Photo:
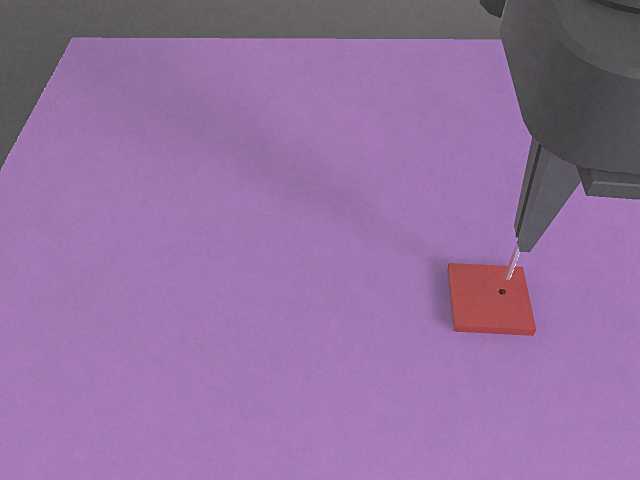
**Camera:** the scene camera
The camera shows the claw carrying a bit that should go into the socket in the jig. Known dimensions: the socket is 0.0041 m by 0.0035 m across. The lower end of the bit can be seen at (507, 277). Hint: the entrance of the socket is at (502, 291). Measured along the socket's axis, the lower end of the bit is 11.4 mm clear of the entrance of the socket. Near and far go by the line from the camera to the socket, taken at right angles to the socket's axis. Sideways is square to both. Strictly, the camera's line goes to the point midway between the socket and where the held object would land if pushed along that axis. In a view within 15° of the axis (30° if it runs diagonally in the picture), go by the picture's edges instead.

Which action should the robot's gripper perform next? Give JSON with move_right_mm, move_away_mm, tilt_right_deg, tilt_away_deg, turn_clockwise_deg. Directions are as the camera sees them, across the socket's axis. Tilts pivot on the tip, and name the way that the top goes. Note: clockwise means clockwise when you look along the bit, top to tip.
{"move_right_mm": 0.0, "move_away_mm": 0.2, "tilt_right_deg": 0, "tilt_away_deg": 0, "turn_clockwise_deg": 0}
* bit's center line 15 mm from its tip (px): (514, 257)
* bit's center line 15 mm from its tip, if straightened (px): (514, 257)
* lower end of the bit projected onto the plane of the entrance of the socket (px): (502, 291)
